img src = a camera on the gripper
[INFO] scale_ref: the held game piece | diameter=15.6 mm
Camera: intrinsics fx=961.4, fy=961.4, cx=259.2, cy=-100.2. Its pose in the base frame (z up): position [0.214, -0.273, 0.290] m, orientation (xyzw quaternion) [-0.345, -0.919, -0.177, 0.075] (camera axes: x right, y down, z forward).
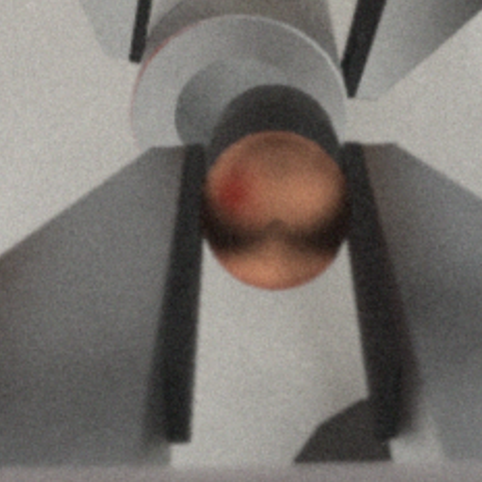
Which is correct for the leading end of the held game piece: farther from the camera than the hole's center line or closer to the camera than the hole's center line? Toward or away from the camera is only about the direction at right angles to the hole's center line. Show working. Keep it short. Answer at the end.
Leading end at (274, 146), hole at (239, 117)
Gap along the axis ≈ 9.8 mm
Pushed straight in, it lands at (272, 109)
Its miss has a component of 8.4 px closer to the camera
Scale that way ≈ 6.79 px/mm
Offset = 8.4 / 6.79 = 1.2 mm
Answer: Closer
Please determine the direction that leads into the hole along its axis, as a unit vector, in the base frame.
[-0.19, 0.18, -0.97]
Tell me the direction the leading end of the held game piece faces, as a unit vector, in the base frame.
[0.02, 0.43, -0.90]
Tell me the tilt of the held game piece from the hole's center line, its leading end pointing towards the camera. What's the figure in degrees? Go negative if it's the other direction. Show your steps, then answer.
If it were straight, the held game piece would be seen about 30° from end-on
It's seen about 11° from end-on
Its rear end leans 30 - 11 = 19° closer to the camera, so its leading end points farther from the camera
Answer: -19
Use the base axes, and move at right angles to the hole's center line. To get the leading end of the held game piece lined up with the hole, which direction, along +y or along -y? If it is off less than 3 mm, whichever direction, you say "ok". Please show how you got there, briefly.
Move right ≈ -4.4 mm, along [-0.75, 0.61, 0.26]
Move farther from the camera ≈ 1.2 mm, along [0.63, 0.78, 0.02]
y: -4.4 × 0.61 + 1.2 × 0.78 = -1.7 mm
Answer: ok
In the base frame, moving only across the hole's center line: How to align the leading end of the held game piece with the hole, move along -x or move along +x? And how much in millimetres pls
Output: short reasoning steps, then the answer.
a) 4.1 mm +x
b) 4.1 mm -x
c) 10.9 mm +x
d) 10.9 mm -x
Move right ≈ -4.4 mm, along [-0.75, 0.61, 0.26]
Move farther from the camera ≈ 1.2 mm, along [0.63, 0.78, 0.02]
x: -4.4 × -0.75 + 1.2 × 0.63 = 4.1 mm
Answer: a
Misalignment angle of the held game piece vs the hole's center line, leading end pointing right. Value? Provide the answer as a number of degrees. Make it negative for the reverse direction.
1
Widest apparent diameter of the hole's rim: 130 px
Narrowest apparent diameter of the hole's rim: 117 px
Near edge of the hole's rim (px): (238, 57)
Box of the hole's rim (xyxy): [174, 58, 304, 175]
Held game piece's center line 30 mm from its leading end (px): (275, 209)
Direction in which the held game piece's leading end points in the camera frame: [0.01, 0.06, 1.00]
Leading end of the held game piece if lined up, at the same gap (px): (238, 156)
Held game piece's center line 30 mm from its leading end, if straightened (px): (280, 311)
